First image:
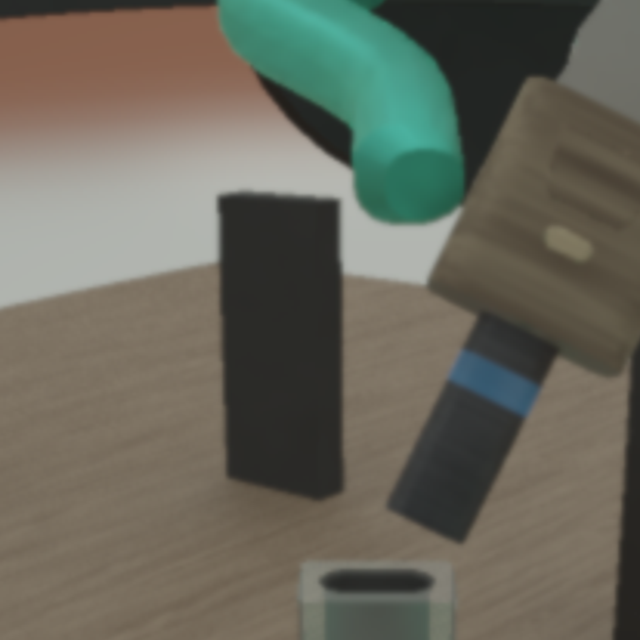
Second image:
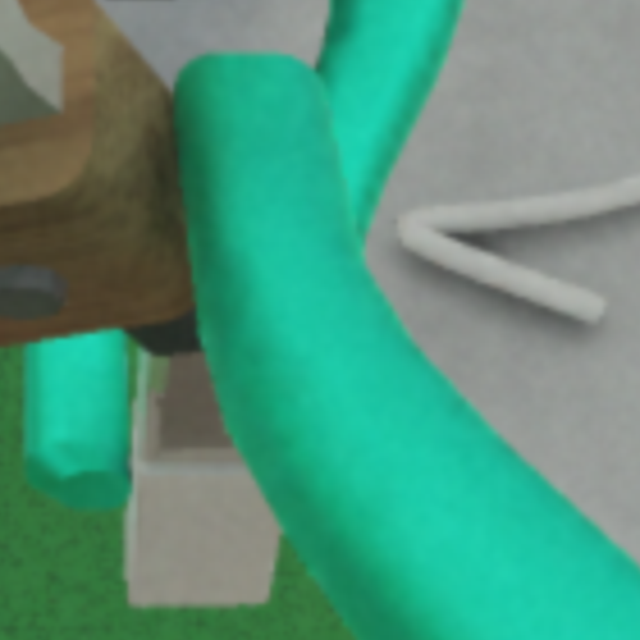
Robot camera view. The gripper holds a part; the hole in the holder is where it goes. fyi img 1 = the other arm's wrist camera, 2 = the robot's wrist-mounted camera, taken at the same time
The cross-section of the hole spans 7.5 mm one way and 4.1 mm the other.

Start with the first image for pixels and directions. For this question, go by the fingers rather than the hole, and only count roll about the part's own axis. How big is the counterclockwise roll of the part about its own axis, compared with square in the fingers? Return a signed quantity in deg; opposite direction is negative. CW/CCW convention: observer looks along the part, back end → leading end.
-1.4
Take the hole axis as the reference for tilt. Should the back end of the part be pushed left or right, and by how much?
Left, 25.5°
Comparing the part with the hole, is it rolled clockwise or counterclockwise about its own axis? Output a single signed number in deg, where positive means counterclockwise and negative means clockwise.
-5.0
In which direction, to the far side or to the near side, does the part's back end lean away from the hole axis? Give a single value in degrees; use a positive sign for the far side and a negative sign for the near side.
16.2
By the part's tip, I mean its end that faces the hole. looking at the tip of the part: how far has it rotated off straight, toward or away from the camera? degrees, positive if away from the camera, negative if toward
-16.2°
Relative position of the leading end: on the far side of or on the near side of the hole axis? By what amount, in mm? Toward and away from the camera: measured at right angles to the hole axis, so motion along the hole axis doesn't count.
far side, 6.8 mm
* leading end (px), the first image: x=423, y=526
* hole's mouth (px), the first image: x=377, y=581
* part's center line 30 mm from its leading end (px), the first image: x=602, y=166
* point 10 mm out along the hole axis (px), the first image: x=377, y=444
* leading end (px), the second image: x=190, y=331
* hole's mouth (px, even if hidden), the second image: x=234, y=265
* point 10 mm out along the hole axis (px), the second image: x=247, y=160
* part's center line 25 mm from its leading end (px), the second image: x=18, y=165
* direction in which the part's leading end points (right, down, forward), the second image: [0.43, 0.51, 0.74]
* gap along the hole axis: 1.6 mm
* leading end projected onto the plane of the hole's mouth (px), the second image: x=188, y=346
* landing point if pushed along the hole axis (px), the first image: x=423, y=546
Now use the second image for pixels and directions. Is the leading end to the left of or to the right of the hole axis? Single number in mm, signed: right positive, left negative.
-2.3
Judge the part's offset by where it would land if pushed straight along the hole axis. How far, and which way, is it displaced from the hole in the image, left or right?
2.3 mm left
